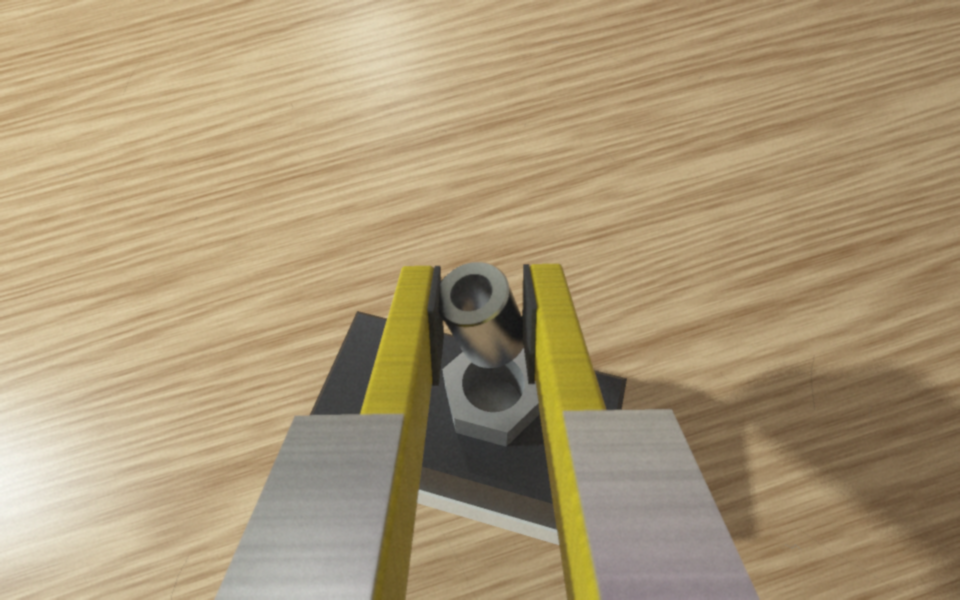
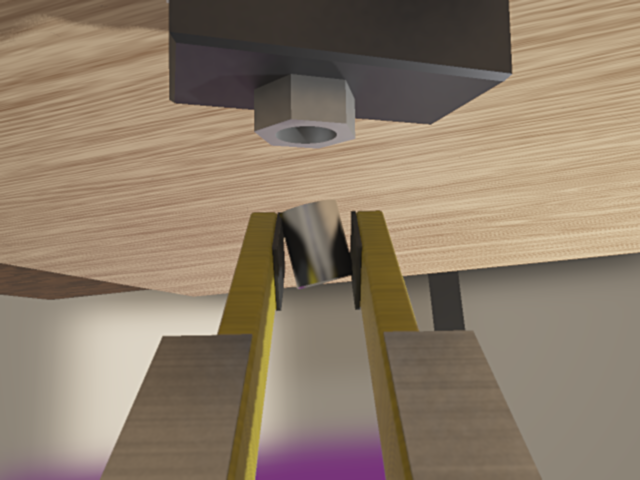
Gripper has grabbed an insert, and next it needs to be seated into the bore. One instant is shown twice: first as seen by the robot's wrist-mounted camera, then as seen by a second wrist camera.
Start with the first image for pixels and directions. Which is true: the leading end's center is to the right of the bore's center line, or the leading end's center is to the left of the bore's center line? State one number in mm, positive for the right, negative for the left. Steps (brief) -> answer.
Leading end at (493, 336), bore at (493, 382)
Gap along the axis ≈ 23.6 mm
Pushed straight in, it lands at (493, 370)
Its miss has a component of 0.3 px to the left
Scale that way ≈ 3.05 px/mm
Offset = 0.3 / 3.05 = 0.1 mm
Answer: -0.1
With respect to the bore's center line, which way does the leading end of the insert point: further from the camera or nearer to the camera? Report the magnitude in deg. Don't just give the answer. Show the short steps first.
Leading end at (493, 336)
20 mm back along its center line: (476, 303)
If it were straight, that would be at (493, 301)
The difference has a component of 0.3 px nearer to the camera
At about 3.19 px/mm, that's 0.3 / 3.19 = 0.1 mm
Its tail end leans asin(0.1 / 20) = 0° that way
Answer: 0 degrees
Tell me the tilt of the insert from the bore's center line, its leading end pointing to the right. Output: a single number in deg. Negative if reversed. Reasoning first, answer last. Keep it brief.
Leading end at (493, 336)
20 mm back along its center line: (476, 303)
If it were straight, that would be at (493, 301)
The difference has a component of 17.4 px to the left
At about 3.73 px/mm, that's 17.4 / 3.73 = 4.7 mm
Its tail end leans asin(4.7 / 20) = 14° that way, so its leading end points to the right
Answer: +14
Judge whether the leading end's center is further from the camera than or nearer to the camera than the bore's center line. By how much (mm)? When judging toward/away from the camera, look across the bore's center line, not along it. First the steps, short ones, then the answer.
The first image: leading end at (493, 336), bore at (493, 382)
The second image: leading end at (307, 207), bore at (306, 135)
Let g be the gap along the axis, d the offset away from the first image's camera, and s the offset to the right in the first image
s ≈ -0.1 mm
In the first image it looks 13.4 mm out along the axis: 0.4 g + 0.92 d = 13.4
In the second image it looks 23.9 mm out along the axis: 0.96 g + 0.28 d = 23.9
Solving: g = 23.6 mm, d = 4.3 mm
Answer: Further, 4.3 mm
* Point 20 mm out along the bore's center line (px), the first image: (493, 355)
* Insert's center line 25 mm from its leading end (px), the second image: (326, 280)
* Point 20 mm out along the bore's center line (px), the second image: (307, 195)
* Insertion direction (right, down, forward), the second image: [-0.02, -1.00, 0.08]
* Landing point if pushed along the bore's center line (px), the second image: (306, 139)
